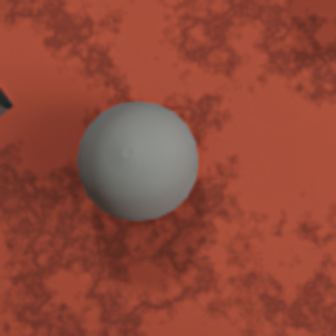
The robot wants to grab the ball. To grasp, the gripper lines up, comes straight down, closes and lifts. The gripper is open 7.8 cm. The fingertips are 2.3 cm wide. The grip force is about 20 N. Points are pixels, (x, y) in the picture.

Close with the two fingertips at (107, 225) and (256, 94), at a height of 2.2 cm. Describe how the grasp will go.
It's held firmly, and lifts cleanly.
